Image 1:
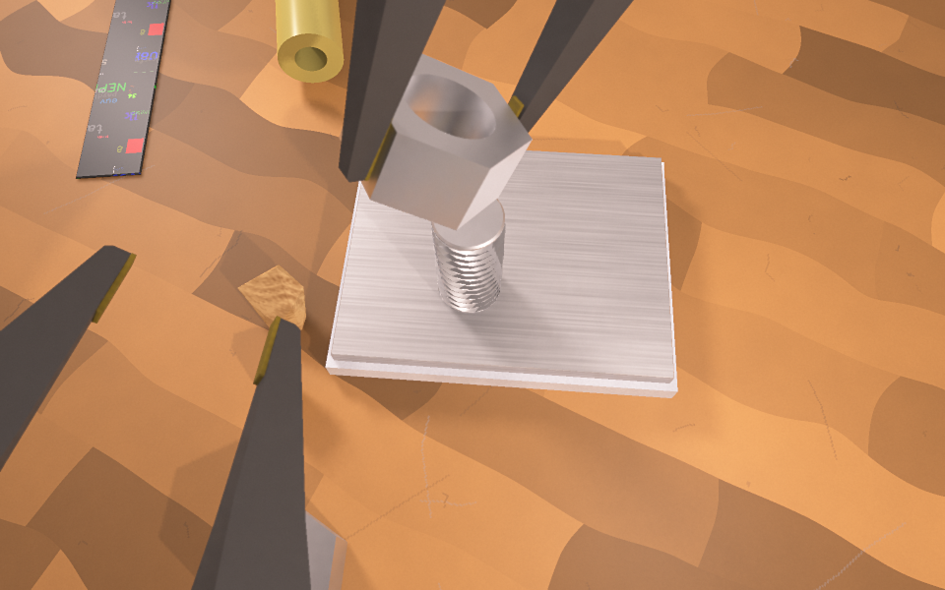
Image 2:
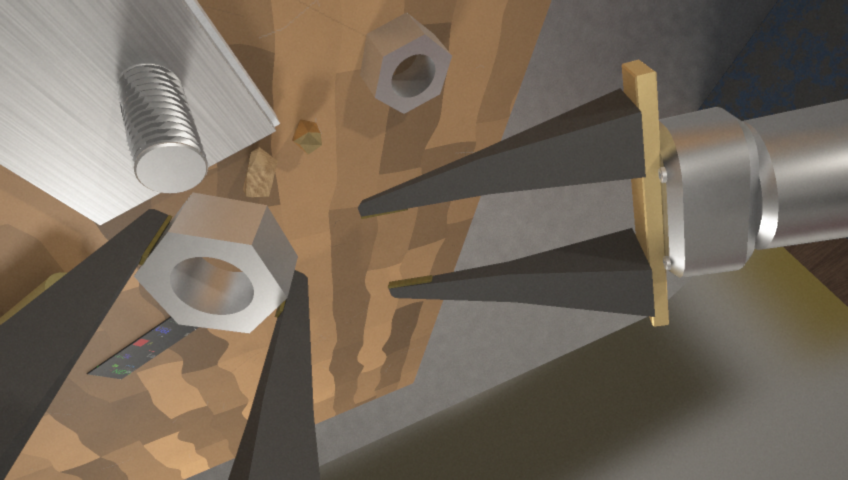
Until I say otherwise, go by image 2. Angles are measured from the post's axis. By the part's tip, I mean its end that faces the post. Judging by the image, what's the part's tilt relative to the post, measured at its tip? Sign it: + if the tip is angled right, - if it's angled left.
25.7°

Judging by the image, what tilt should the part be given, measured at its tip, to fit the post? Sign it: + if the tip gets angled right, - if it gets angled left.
-25.7°

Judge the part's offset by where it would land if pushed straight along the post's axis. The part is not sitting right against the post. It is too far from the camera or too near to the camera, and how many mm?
Too far from the camera, by 8 mm.

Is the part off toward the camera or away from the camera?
away from the camera

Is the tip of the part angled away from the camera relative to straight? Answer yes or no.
yes

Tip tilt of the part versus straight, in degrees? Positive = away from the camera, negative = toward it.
+14.5°

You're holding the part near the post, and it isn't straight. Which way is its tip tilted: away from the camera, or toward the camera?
away

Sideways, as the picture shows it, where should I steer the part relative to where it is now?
Further left
